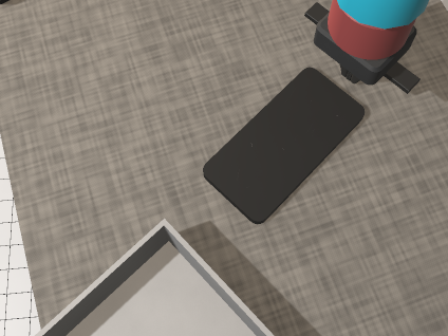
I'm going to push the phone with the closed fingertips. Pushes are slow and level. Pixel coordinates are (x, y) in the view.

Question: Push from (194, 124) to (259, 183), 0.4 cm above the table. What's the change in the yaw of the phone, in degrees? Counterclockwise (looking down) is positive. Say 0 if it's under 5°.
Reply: 31
